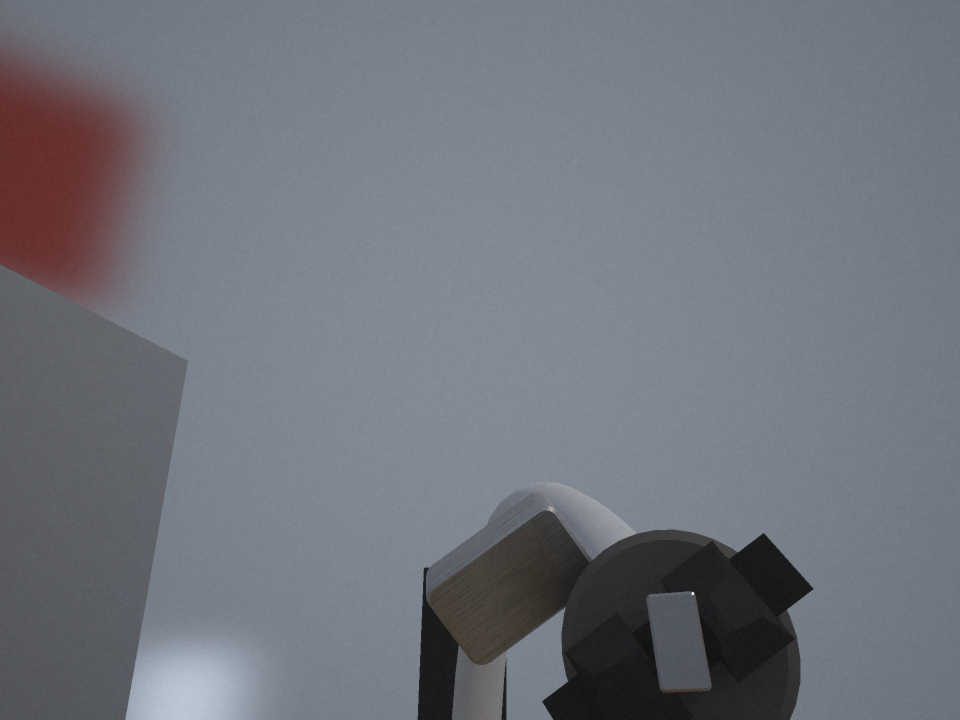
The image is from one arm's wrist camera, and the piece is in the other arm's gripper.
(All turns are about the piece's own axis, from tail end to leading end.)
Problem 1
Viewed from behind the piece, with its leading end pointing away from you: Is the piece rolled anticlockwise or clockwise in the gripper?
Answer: anticlockwise
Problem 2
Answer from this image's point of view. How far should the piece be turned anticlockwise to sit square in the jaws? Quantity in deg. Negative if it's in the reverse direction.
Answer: 31
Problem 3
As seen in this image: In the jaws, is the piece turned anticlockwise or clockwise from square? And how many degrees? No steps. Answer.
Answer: clockwise, 31 degrees
